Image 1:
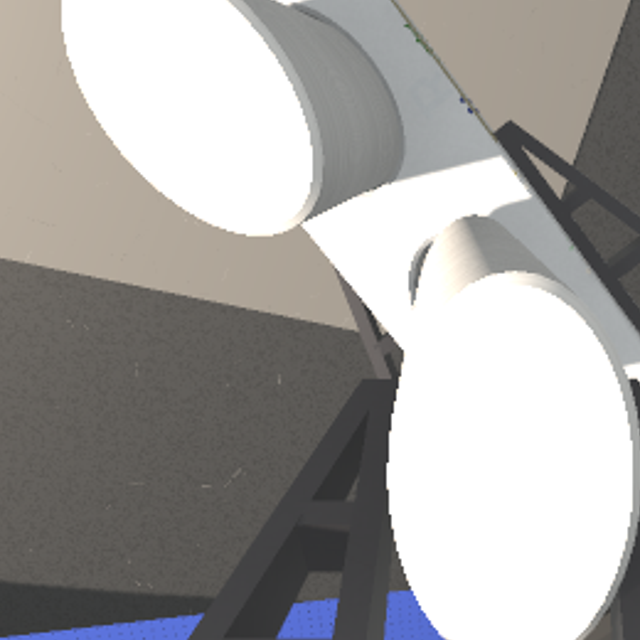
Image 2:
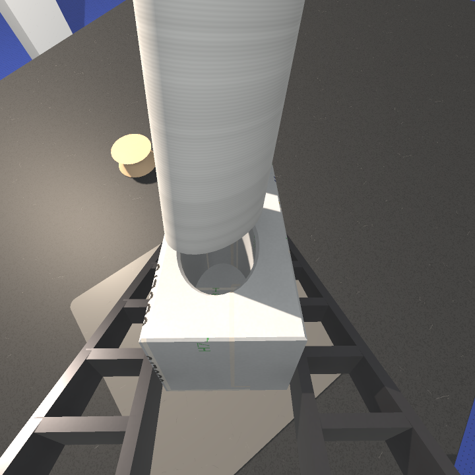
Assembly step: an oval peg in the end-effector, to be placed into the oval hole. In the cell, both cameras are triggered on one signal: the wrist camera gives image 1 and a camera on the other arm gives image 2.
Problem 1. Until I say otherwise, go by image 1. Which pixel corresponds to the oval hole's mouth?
(489, 320)

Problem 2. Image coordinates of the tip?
(476, 312)

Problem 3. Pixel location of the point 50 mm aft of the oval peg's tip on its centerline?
(487, 358)

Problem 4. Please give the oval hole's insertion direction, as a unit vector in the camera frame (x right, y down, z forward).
[-0.01, -0.29, 0.96]

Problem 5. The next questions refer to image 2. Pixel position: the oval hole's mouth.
(218, 241)

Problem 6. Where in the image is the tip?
(217, 217)

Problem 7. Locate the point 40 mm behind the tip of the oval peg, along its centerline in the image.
(225, 68)

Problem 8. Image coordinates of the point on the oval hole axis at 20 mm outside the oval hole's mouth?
(214, 188)

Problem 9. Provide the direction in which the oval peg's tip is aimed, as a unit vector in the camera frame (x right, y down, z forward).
[-0.09, 0.69, 0.72]

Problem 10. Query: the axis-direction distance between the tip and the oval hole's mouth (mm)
6.9 mm

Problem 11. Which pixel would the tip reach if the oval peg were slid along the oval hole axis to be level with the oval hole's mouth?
(218, 233)

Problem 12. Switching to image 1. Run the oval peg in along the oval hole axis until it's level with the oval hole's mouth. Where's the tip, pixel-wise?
(477, 306)

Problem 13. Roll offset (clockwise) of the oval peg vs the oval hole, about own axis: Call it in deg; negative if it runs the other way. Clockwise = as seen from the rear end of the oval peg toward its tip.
37

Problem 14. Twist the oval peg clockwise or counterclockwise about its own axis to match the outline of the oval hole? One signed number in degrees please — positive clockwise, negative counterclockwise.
-37

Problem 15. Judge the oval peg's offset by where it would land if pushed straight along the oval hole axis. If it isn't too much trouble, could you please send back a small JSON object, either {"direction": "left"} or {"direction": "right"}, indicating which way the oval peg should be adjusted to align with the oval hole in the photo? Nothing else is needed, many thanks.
{"direction": "right"}

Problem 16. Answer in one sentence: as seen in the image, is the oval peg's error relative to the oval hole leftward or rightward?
Its error is leftward.

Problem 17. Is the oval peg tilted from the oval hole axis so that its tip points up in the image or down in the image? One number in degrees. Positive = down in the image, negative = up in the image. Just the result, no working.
3

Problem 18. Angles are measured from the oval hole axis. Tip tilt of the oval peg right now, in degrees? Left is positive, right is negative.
+4°

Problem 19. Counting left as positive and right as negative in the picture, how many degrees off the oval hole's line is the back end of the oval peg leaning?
-4°

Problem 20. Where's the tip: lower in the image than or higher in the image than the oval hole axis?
Higher

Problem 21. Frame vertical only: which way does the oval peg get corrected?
Toward the bottom

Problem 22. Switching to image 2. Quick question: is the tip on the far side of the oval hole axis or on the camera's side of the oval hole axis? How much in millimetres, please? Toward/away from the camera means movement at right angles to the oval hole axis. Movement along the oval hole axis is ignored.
Far side, 3.6 mm
